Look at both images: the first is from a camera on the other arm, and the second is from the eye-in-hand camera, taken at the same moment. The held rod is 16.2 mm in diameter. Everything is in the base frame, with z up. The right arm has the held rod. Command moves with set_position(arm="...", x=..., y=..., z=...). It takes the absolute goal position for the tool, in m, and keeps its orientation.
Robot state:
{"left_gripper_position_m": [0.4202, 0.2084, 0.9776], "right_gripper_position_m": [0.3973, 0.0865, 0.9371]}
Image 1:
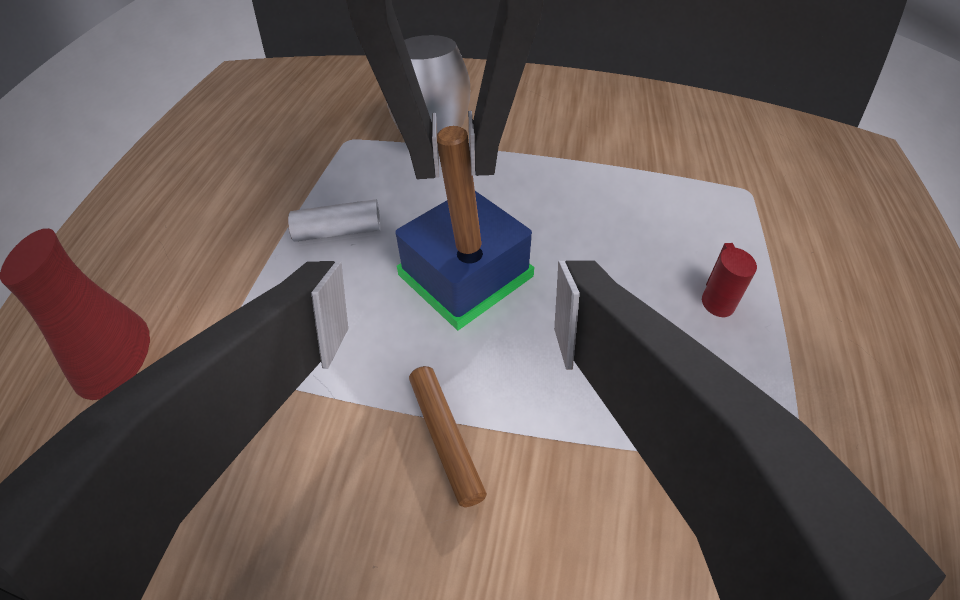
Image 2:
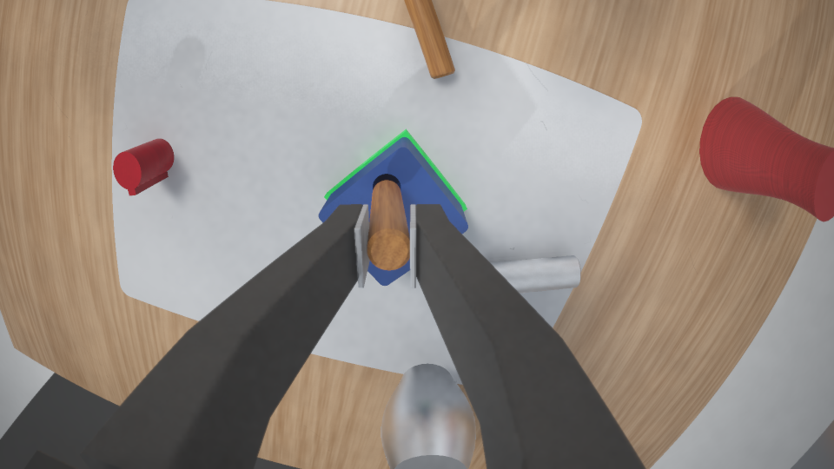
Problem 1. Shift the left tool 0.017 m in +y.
set_position(arm="left", x=0.4202, y=0.2254, z=0.9776)
